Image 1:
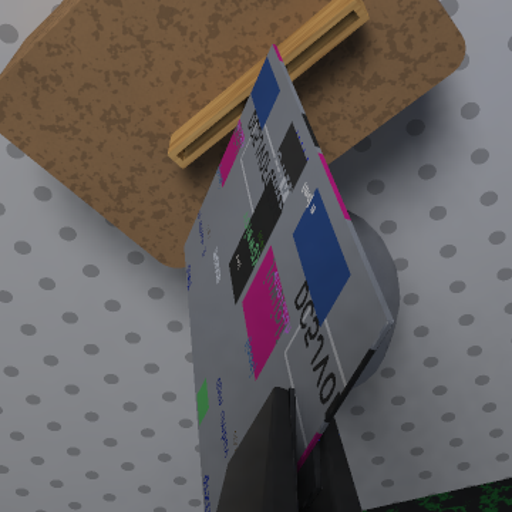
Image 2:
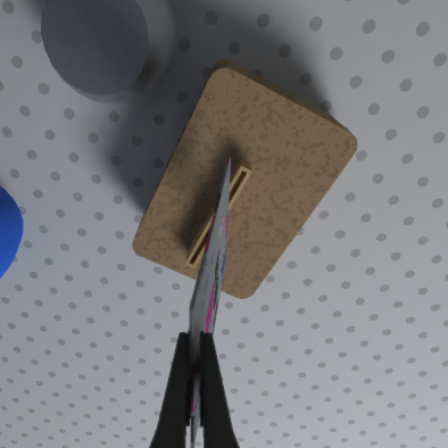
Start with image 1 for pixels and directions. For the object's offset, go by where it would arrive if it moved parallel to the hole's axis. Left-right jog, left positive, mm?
-8.1 mm
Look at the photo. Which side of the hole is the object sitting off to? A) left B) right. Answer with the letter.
A
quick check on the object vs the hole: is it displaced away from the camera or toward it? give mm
away from the camera, 8.5 mm
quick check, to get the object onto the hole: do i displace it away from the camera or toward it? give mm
toward the camera, 8.5 mm
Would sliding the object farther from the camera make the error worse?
Yes
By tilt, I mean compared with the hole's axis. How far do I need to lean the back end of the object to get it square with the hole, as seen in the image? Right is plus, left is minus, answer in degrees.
-7.1°
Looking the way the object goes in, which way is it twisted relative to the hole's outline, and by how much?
Counterclockwise, 25.4°
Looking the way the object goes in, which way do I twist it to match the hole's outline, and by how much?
Clockwise, 25.4°
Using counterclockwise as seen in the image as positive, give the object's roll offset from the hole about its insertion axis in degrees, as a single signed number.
25.4
